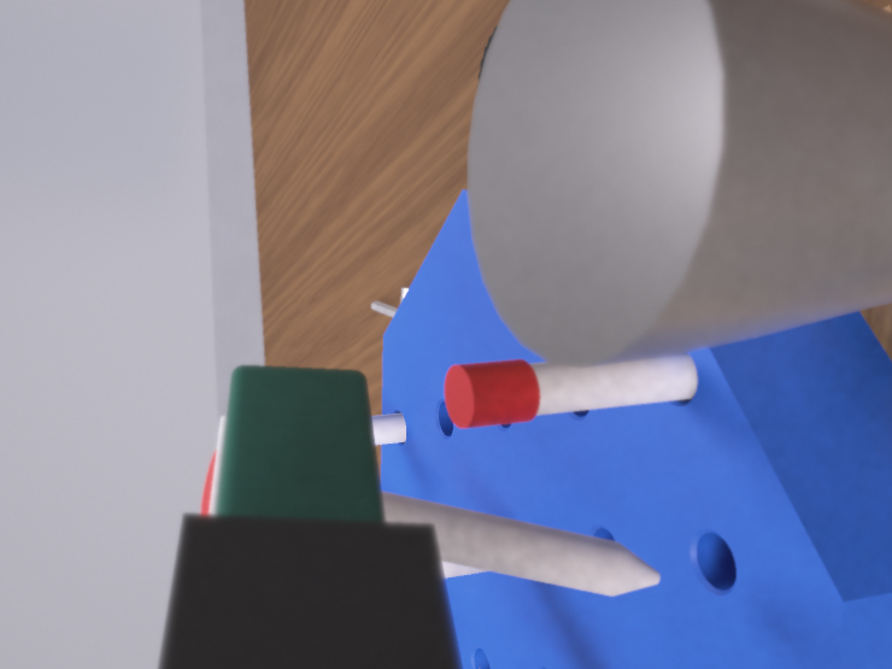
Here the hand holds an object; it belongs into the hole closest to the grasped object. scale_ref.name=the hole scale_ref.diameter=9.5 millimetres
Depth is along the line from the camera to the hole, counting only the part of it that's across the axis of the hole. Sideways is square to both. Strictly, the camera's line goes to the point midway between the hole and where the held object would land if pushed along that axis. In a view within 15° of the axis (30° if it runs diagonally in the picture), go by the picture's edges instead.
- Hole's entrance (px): [712, 561]
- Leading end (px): [656, 577]
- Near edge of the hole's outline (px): [731, 558]
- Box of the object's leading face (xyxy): [652, 570, 660, 584]
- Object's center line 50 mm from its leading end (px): [369, 517]
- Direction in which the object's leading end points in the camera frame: [0.96, 0.24, 0.15]
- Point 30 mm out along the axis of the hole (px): [557, 588]
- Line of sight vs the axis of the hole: 52°
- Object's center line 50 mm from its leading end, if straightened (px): [373, 625]
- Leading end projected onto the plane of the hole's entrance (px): [715, 567]
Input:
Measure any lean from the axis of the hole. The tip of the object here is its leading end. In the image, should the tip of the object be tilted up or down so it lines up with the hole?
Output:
up
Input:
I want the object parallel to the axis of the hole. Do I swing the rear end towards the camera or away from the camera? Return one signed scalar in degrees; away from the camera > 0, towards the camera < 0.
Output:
0
